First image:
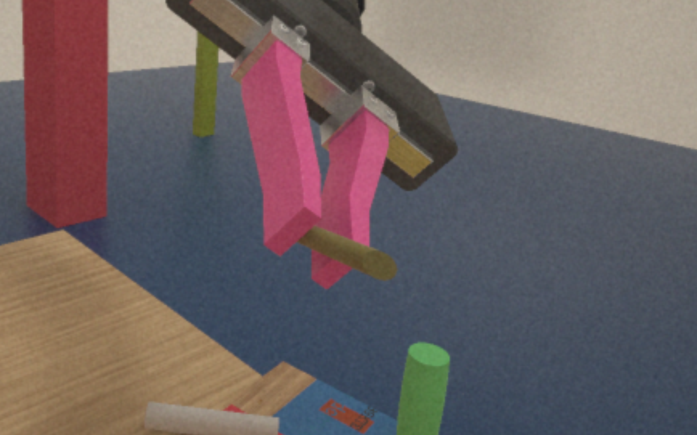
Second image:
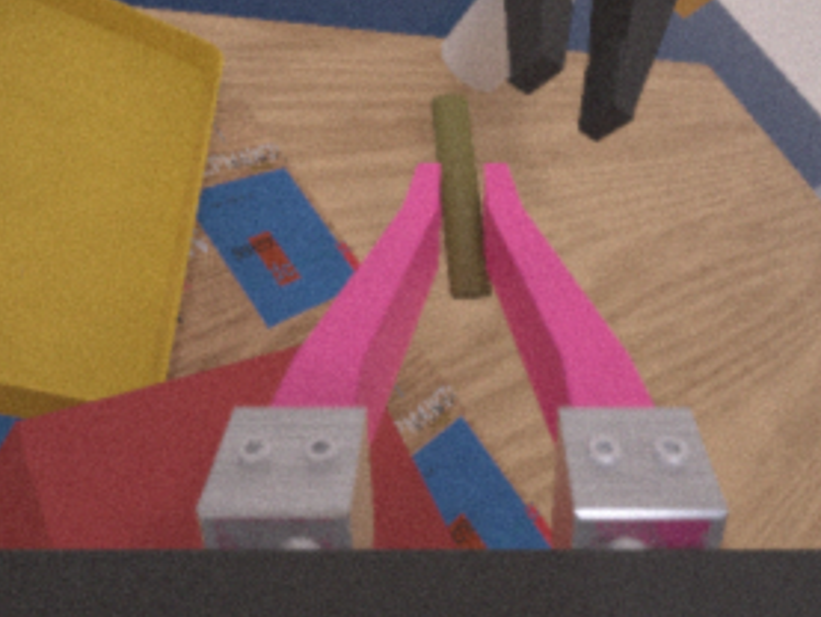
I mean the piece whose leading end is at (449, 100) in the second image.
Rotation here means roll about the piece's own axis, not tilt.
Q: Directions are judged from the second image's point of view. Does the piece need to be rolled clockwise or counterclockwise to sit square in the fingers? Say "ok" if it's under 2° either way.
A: Counterclockwise
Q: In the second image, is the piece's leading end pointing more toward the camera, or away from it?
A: Away
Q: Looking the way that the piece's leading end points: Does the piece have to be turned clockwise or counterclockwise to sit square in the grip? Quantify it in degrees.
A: Counterclockwise, 8°
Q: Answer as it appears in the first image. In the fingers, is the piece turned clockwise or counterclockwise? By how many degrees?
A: Counterclockwise, 8°
